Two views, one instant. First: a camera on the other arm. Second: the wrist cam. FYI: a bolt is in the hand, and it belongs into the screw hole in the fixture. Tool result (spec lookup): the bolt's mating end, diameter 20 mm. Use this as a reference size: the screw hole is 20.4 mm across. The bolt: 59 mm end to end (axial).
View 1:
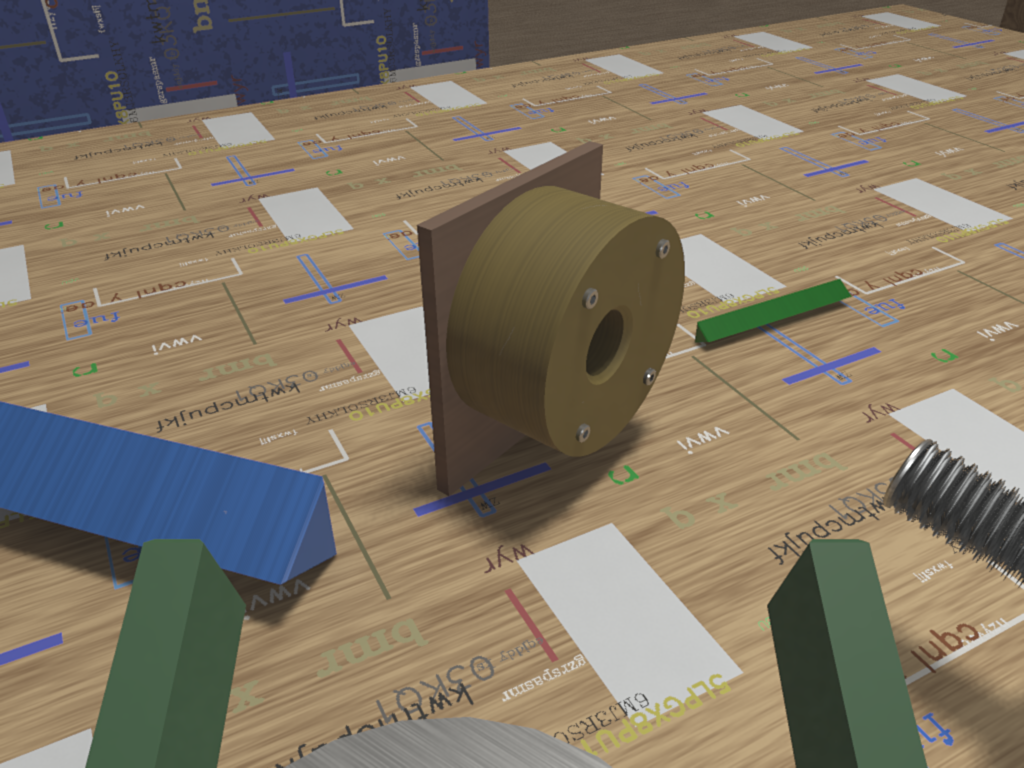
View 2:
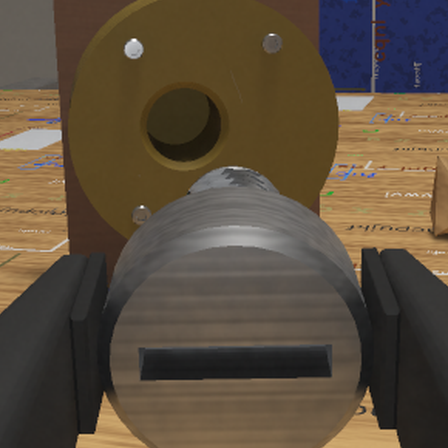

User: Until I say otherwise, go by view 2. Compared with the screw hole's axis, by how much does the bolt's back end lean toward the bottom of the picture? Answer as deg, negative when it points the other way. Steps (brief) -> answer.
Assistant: Tip at (232, 213)
50 mm back along its center line: (234, 332)
If it were straight, that would be at (283, 299)
The difference has a component of 32.0 px toward the bottom of the picture
At about 6.62 px/mm, that's 32.0 / 6.62 = 4.8 mm
Its back end leans asin(4.8 / 50) = 6° that way, so its tip points toward the top of the picture
Final answer: 6
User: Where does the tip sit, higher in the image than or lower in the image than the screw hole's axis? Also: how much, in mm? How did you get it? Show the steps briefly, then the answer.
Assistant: Tip at (232, 213), screw hole at (184, 126)
Gap along the axis ≈ 84.3 mm
Pushed straight in, it lands at (187, 136)
Its miss has a component of 10.3 px toward the bottom of the picture
Scale that way ≈ 3.65 px/mm
Offset = 10.3 / 3.65 = 2.8 mm
Final answer: 2.8 mm lower
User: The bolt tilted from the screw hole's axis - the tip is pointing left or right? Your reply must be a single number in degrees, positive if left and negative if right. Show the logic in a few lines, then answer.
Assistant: Tip at (232, 213)
50 mm back along its center line: (234, 332)
If it were straight, that would be at (283, 299)
The difference has a component of 47.6 px left
At about 6.9 px/mm, that's 47.6 / 6.9 = 6.9 mm
Its back end leans asin(6.9 / 50) = 8° that way, so its tip points right
Final answer: -8
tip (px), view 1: (905, 471)
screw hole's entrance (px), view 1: (610, 345)
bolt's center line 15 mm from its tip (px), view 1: (966, 507)
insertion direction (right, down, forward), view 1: [-0.78, -0.36, 0.52]
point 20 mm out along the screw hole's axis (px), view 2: (192, 139)
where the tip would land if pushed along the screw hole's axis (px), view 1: (610, 352)
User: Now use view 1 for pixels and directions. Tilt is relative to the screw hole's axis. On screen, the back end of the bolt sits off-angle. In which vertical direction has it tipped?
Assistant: Down
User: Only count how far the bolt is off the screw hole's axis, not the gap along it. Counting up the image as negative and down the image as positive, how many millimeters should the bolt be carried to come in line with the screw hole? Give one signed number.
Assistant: -2.0 mm
